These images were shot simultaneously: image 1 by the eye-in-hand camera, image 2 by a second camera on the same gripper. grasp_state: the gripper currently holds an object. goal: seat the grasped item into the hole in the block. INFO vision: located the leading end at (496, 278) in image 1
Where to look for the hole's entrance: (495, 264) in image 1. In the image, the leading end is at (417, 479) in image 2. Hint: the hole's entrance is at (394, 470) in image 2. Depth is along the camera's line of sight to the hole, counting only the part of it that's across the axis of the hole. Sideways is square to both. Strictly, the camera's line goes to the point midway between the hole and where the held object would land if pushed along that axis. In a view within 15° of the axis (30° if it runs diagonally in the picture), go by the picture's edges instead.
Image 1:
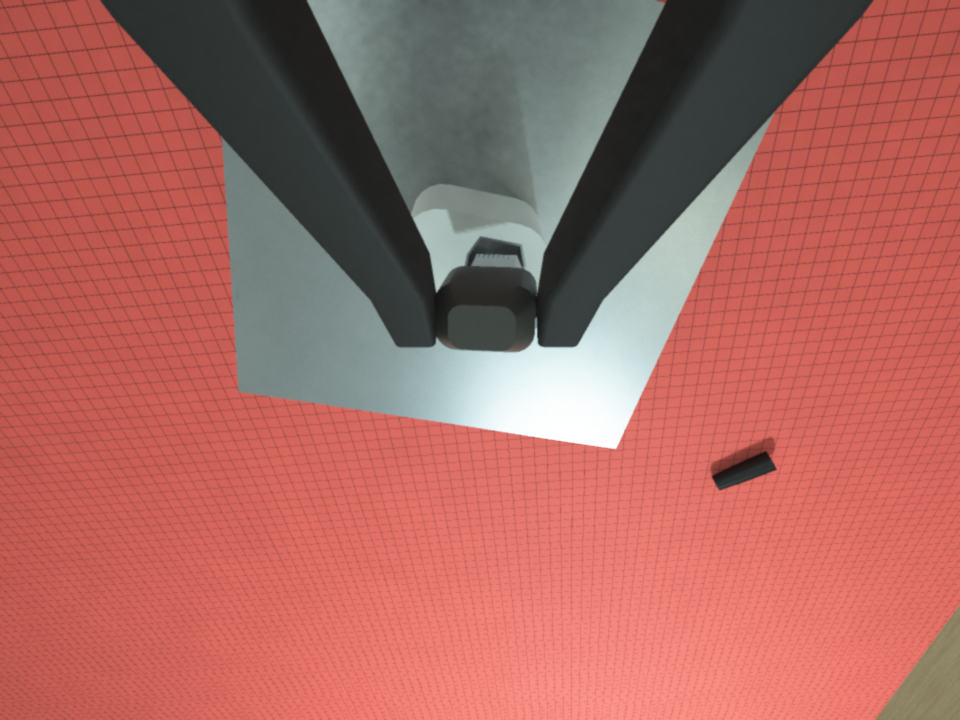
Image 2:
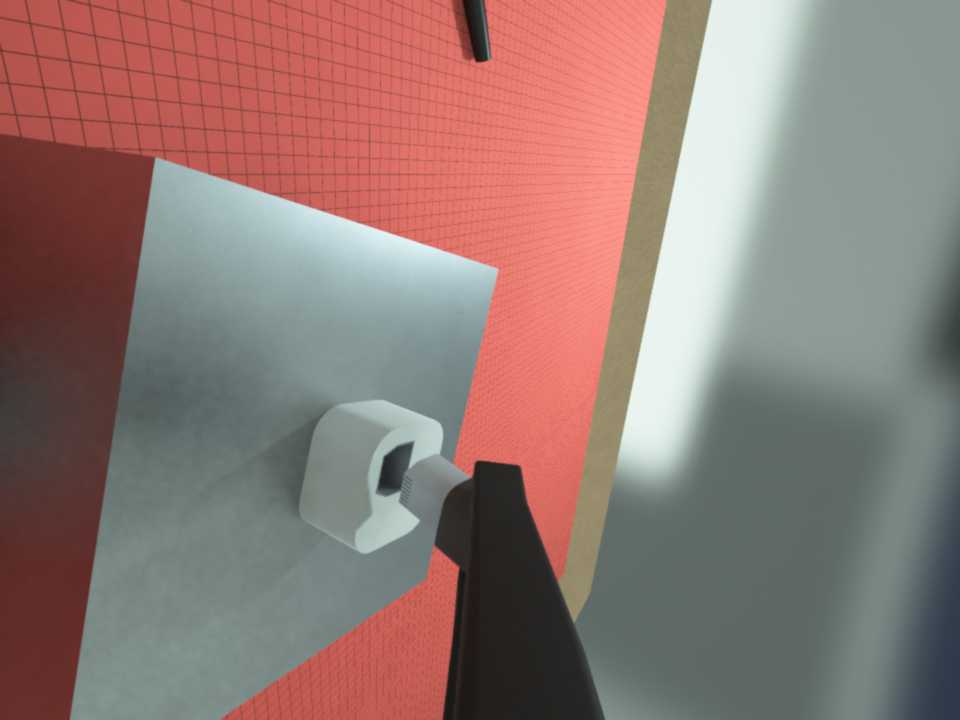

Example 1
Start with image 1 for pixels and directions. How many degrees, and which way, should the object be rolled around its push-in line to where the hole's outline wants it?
11.9° clockwise.

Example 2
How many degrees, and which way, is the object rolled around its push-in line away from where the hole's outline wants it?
11.9° counterclockwise.
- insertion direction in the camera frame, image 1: [-0.01, -0.55, 0.83]
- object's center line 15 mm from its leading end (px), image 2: (451, 506)
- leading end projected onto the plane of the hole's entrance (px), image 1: (495, 264)
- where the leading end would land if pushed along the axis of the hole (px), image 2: (395, 469)

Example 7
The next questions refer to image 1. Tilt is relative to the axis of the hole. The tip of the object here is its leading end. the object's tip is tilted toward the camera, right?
no

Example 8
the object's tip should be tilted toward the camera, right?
yes
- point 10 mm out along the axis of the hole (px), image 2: (419, 481)
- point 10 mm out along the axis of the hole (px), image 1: (496, 279)
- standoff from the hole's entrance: 8.8 mm
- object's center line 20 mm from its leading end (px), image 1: (489, 300)
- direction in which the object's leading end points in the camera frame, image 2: [-0.74, -0.39, 0.54]
